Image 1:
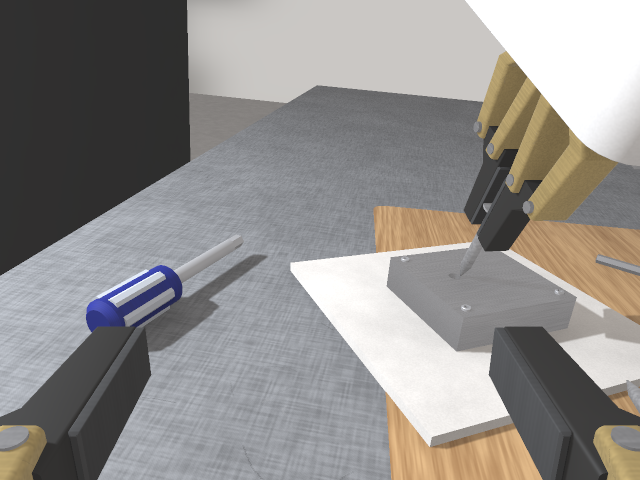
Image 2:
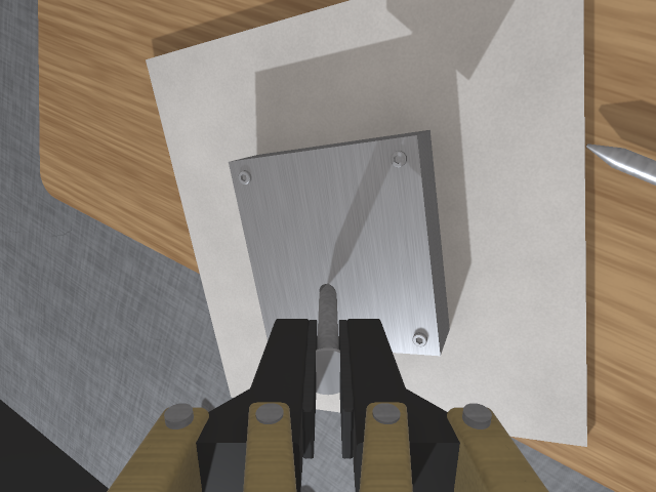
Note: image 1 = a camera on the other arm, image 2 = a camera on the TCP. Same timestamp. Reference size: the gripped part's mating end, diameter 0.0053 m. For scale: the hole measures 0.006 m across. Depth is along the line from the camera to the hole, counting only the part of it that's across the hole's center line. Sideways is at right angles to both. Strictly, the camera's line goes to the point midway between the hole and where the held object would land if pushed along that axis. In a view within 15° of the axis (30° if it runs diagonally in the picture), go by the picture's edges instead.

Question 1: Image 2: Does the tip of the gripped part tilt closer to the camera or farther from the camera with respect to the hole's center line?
farther

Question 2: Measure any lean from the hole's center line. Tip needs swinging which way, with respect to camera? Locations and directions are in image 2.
Toward the camera.

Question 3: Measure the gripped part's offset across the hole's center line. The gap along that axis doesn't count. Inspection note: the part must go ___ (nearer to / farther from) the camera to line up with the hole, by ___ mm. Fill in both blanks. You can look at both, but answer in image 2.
Farther from, 2.5 mm

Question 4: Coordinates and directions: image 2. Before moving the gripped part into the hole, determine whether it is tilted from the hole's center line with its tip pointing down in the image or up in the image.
up

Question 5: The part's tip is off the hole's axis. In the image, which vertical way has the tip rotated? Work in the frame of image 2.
Up

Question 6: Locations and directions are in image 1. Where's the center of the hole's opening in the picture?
(454, 276)

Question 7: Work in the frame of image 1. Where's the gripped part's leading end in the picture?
(460, 275)

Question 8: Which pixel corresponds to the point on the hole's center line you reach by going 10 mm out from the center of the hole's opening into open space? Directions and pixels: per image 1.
(458, 257)

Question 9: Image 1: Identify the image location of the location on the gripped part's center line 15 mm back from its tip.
(471, 255)

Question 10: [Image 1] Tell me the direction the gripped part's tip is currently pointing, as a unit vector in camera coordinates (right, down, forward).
[-0.15, 0.68, 0.72]

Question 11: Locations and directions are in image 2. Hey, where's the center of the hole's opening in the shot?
(327, 292)

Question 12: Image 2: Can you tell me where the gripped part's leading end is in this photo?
(327, 284)

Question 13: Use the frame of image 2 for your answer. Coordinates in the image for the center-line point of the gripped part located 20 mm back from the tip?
(327, 314)

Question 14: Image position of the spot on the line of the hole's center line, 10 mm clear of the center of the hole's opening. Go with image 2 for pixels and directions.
(314, 305)

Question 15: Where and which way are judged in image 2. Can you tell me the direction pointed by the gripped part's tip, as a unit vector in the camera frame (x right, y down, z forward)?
[0.00, -0.34, 0.94]

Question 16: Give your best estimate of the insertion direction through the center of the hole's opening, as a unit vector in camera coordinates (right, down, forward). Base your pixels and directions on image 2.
[0.40, -0.31, 0.86]

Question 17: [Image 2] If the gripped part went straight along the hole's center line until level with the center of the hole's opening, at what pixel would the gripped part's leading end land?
(328, 283)

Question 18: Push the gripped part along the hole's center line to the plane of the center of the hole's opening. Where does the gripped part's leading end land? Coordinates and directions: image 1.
(460, 276)

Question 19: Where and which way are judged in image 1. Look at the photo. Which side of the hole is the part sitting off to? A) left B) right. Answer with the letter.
B

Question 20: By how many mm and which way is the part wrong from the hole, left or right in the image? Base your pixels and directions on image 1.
2.7 mm right
